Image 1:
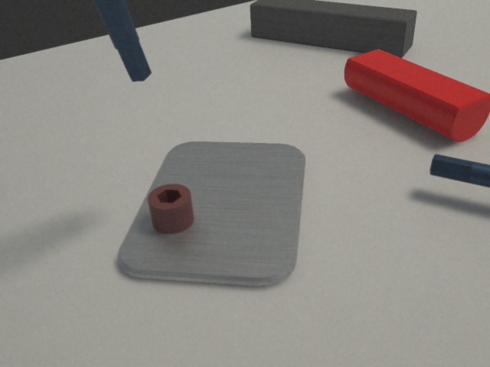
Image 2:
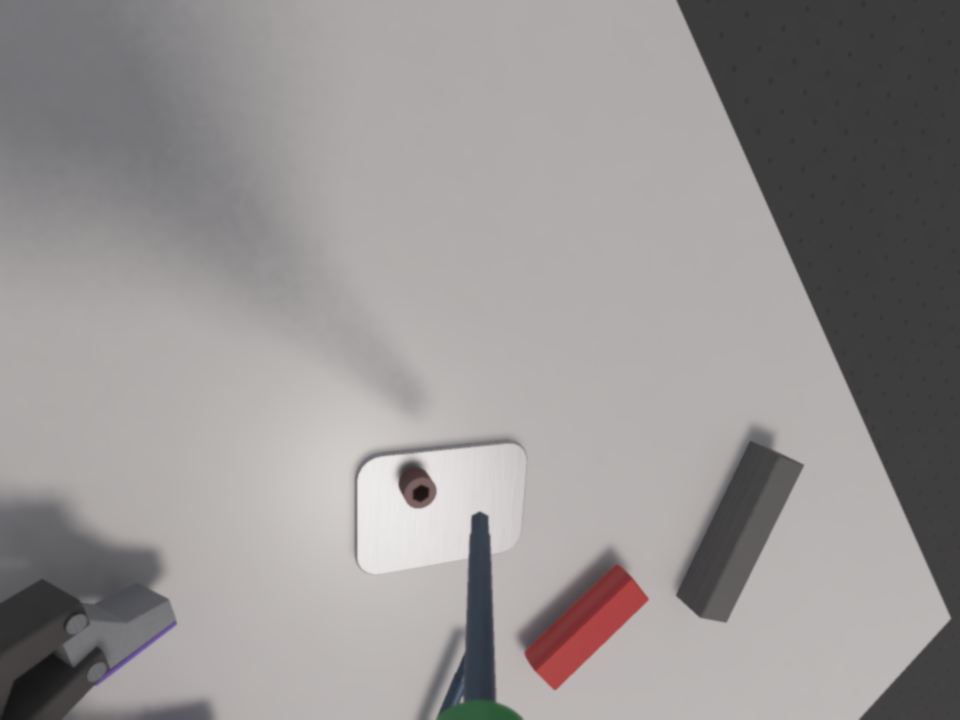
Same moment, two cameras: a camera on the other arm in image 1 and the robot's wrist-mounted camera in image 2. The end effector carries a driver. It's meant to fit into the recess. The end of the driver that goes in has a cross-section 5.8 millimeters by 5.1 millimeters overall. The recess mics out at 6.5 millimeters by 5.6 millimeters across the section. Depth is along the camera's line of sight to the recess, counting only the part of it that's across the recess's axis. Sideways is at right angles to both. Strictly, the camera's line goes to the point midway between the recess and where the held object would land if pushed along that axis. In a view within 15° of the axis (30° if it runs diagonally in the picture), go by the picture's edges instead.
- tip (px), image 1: (140, 74)
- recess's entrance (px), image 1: (169, 196)
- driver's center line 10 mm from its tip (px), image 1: (126, 42)
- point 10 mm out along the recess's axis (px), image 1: (163, 163)
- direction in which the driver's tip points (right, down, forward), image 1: [0.14, 0.55, 0.82]
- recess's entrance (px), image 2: (420, 493)
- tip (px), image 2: (479, 519)
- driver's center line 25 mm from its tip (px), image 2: (479, 568)
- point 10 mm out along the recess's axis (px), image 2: (429, 508)
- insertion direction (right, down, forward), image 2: [-0.37, -0.25, 0.90]
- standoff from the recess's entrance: 29 mm
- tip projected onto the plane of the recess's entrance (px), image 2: (446, 475)
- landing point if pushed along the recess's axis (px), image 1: (158, 176)
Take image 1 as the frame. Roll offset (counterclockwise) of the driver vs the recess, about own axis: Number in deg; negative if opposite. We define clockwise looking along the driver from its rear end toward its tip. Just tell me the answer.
3
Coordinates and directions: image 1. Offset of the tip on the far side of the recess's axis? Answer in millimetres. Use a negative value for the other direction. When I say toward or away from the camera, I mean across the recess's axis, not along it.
10
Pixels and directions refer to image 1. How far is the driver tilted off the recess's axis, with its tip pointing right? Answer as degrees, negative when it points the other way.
10
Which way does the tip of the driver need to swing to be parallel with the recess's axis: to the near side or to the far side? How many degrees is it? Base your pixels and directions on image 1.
19° to the near side
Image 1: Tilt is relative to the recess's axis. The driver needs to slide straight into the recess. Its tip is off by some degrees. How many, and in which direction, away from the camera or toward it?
19 degrees, away from the camera.
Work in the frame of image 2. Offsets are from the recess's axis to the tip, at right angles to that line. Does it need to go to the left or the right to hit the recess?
left
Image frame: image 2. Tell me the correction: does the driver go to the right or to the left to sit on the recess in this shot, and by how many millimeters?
To the left, 10 millimeters
